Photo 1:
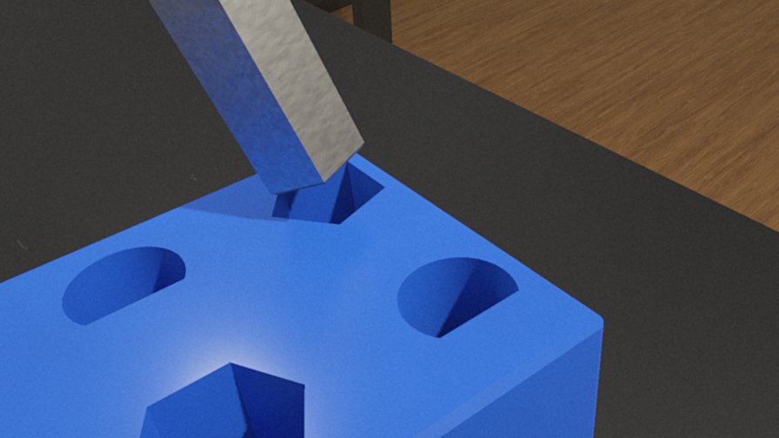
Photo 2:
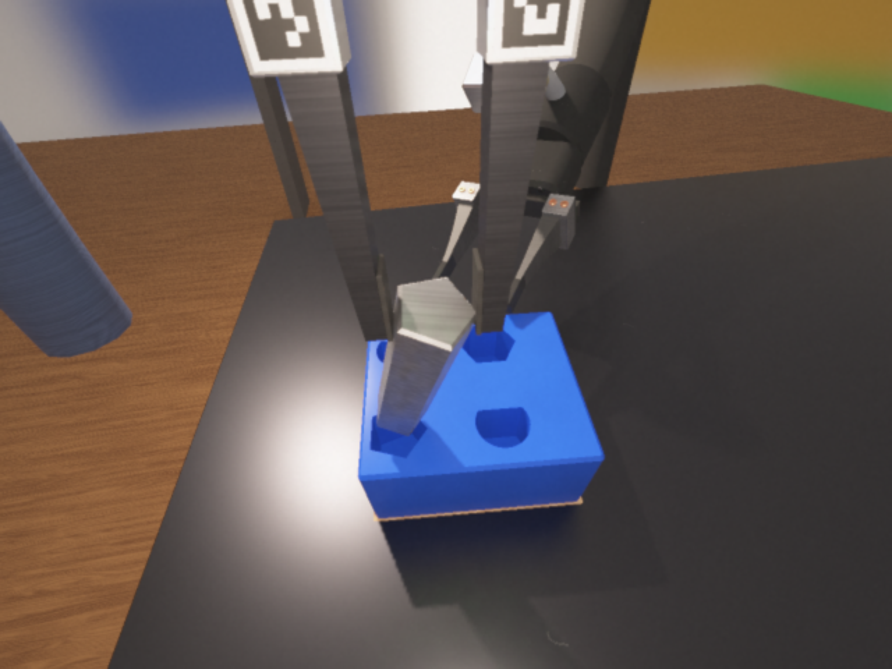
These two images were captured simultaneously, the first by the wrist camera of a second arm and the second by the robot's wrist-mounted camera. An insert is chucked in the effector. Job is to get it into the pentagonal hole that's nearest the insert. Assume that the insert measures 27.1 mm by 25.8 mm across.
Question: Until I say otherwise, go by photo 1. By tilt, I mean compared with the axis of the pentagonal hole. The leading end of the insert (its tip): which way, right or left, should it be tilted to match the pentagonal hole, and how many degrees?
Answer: Left, 18°
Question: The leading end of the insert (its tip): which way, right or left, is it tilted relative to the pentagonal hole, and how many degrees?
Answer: Right, 18°
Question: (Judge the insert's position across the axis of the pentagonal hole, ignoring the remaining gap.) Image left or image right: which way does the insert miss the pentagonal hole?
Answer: Image left
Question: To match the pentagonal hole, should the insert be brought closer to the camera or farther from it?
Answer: Farther
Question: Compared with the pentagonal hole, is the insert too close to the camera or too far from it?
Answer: Too close
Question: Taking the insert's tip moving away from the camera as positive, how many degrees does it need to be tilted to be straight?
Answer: 7°
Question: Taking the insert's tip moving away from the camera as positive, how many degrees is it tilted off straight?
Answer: -7°
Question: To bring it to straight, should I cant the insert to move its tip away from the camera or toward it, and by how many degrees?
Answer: Tip away from the camera, 7°
